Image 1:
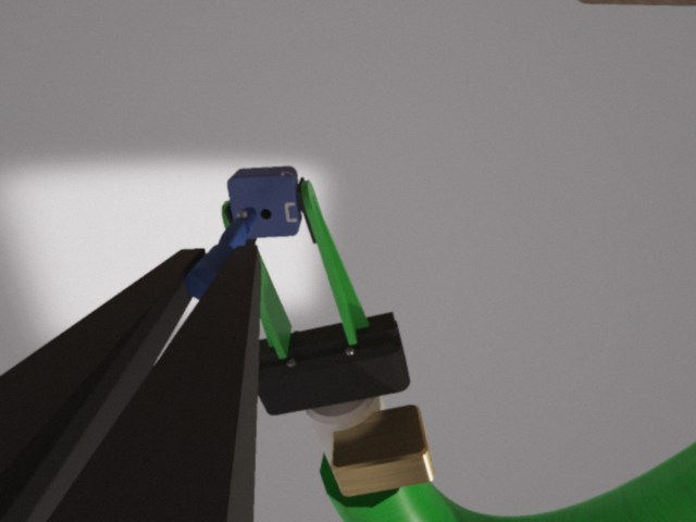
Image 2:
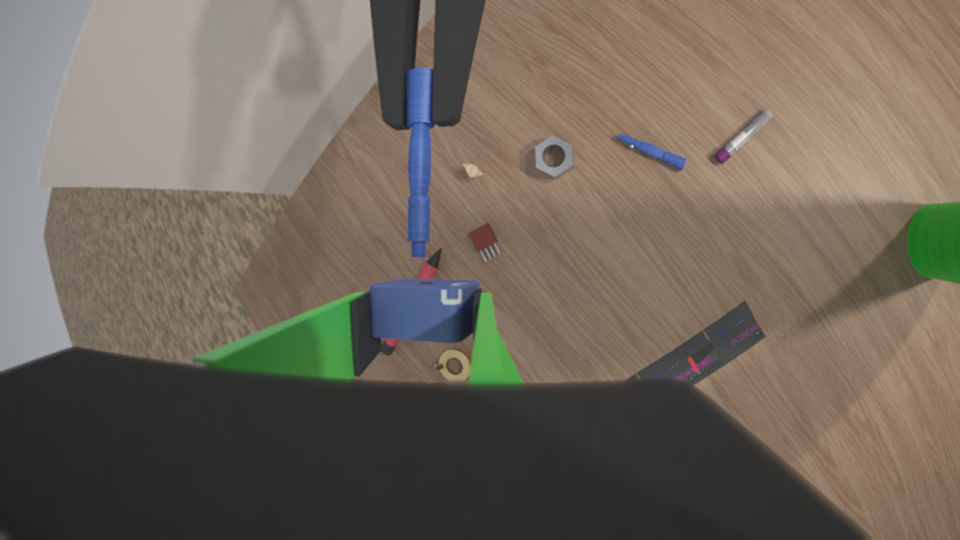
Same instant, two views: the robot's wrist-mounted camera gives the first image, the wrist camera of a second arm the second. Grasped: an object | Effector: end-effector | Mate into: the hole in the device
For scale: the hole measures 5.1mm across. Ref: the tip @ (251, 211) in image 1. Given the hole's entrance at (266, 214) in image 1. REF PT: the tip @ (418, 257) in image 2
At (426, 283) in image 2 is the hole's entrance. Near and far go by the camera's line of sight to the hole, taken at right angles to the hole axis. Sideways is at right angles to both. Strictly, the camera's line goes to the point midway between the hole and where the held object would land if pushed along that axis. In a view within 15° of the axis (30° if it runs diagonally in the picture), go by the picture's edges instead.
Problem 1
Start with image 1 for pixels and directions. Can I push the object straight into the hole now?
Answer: Not yet. Shift the object 5.9 mm to the right and 0.9 mm away from the viewer. Then slide it straight in.
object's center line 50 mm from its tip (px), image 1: (218, 264)
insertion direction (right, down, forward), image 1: [-0.01, -0.45, 0.90]
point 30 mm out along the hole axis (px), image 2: (427, 188)
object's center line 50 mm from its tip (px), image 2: (421, 109)
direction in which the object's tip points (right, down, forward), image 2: [-0.01, 1.00, 0.05]
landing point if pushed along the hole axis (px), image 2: (418, 281)
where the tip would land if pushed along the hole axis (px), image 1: (255, 205)

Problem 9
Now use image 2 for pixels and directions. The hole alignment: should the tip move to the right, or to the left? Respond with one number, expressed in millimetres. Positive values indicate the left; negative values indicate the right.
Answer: -2.5

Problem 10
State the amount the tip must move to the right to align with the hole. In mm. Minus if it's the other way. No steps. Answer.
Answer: 2.5
